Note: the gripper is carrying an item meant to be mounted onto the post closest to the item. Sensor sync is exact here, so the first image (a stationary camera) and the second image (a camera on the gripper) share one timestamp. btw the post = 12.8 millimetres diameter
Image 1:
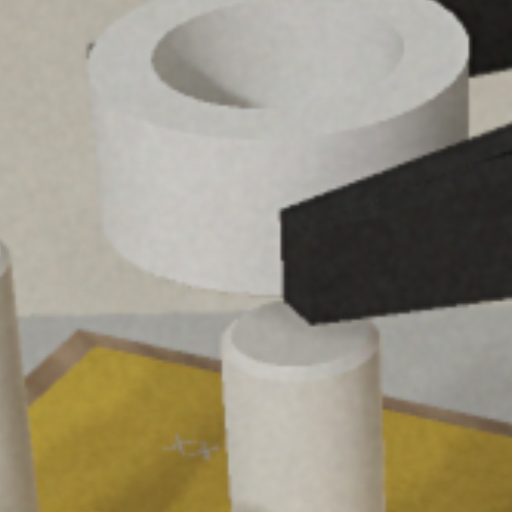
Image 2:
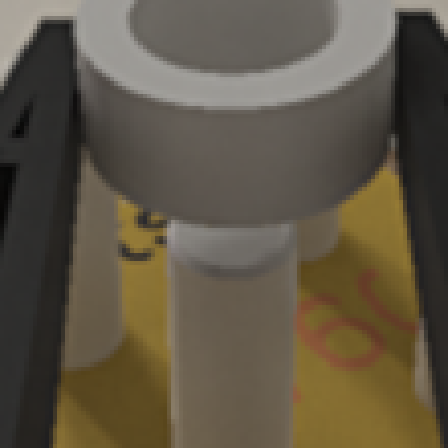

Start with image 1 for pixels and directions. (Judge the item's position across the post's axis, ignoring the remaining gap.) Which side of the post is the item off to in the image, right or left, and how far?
Left, 0.8 mm
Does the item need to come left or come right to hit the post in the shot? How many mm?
Right, 0.8 mm
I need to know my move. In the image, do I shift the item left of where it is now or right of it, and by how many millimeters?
Right of it, 0.8 mm
